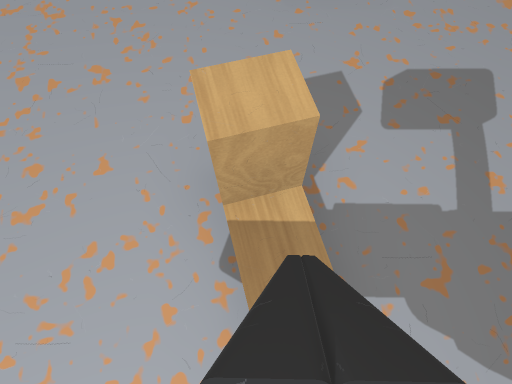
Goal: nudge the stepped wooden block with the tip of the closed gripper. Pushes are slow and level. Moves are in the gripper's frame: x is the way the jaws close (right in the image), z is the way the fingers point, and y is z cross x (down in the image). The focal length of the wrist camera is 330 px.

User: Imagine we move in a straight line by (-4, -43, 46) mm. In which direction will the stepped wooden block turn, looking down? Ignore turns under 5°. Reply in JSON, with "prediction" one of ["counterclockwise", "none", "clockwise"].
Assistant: {"prediction": "counterclockwise"}

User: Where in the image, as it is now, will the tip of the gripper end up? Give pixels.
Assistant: (283, 115)

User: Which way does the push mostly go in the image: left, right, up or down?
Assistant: up

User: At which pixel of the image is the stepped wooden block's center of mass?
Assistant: (264, 192)

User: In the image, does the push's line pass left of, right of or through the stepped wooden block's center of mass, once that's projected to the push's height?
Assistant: Right of it

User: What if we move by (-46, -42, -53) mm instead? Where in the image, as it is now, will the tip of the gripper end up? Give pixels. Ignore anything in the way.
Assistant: (16, 230)
